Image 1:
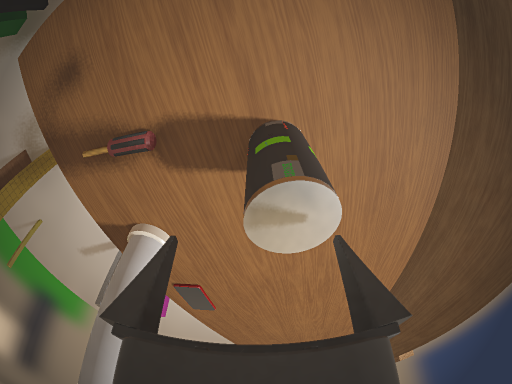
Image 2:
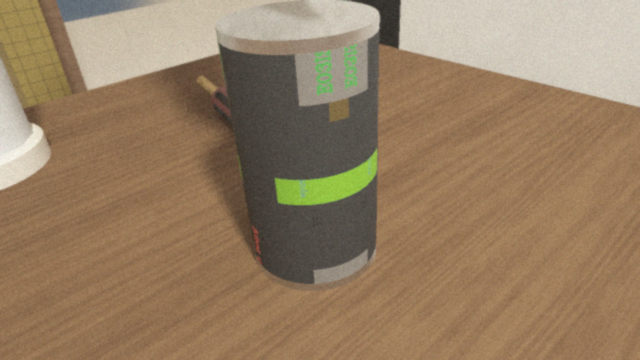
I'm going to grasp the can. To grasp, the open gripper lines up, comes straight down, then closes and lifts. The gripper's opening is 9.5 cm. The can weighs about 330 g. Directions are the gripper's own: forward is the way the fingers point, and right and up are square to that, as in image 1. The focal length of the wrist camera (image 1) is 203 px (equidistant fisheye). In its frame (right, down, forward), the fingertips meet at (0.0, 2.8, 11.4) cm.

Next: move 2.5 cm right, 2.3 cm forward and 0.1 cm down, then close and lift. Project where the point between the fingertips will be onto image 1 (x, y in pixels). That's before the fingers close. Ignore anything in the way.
(292, 214)

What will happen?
It's held firmly, and lifts cleanly.
